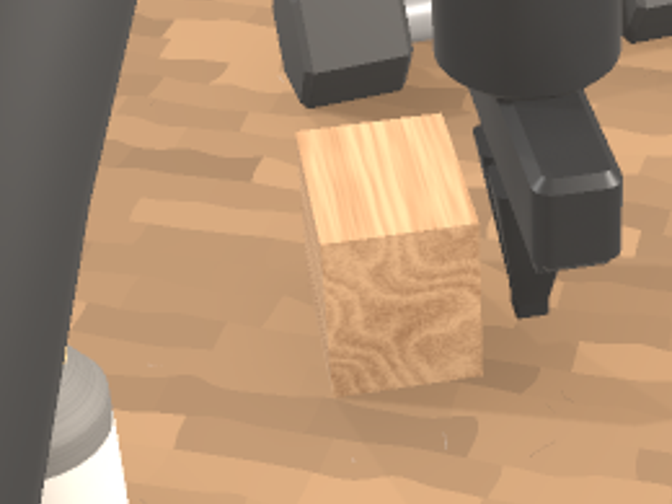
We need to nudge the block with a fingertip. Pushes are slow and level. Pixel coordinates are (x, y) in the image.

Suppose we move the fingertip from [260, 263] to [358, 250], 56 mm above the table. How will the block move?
It slides, and turns counterclockwise by about 20° (seen from above).
